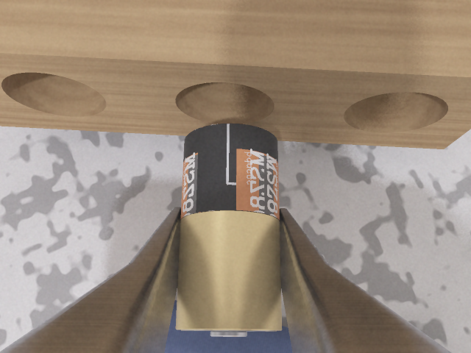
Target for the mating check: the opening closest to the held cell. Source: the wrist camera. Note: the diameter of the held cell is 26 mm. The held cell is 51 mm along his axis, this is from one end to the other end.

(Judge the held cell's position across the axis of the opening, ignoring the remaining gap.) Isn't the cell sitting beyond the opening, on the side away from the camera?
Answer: Yes
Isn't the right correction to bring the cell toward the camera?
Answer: Yes
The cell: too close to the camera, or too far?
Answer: Too far
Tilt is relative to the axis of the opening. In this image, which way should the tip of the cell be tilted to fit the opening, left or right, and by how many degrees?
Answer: Right, 2 degrees
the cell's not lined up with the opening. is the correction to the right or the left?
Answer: to the left
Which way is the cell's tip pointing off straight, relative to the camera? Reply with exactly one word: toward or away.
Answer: away
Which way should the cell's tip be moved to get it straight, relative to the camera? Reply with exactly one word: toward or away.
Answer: toward
